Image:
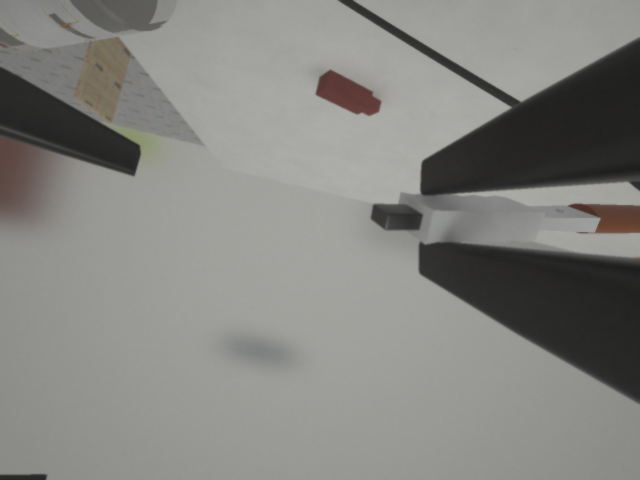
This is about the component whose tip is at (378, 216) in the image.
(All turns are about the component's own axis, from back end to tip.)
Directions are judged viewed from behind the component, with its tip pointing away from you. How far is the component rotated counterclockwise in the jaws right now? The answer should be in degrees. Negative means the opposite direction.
+19.5
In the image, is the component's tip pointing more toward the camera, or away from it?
toward
